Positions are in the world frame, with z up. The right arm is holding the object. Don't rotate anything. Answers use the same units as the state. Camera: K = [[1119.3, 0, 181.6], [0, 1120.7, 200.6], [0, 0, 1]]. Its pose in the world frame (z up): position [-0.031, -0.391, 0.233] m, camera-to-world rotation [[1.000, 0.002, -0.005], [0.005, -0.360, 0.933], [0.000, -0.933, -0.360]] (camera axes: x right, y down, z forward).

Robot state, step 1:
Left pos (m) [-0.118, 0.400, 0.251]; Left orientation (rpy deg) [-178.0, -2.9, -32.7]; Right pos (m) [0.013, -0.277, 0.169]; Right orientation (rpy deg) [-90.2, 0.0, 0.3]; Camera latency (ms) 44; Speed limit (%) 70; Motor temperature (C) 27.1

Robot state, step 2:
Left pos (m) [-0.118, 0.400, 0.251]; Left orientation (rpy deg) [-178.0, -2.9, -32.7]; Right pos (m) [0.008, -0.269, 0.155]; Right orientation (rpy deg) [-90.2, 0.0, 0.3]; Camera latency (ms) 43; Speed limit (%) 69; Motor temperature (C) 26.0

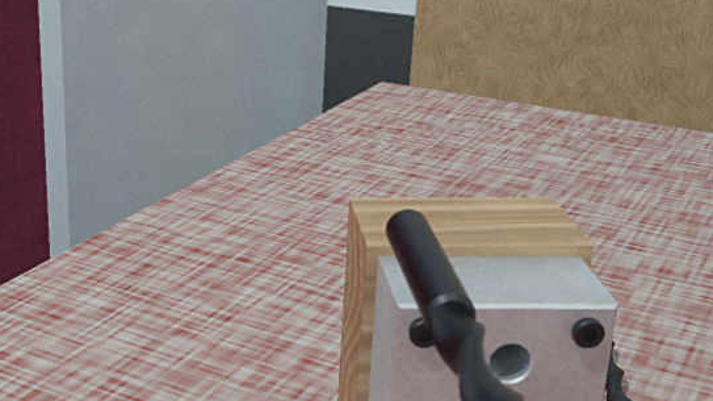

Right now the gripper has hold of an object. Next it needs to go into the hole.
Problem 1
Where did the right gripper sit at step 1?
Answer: [0.013, -0.277, 0.169]

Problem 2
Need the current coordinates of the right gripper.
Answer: [0.008, -0.269, 0.155]

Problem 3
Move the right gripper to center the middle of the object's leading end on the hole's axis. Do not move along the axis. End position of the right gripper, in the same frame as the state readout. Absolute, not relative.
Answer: [0.032, -0.269, 0.123]
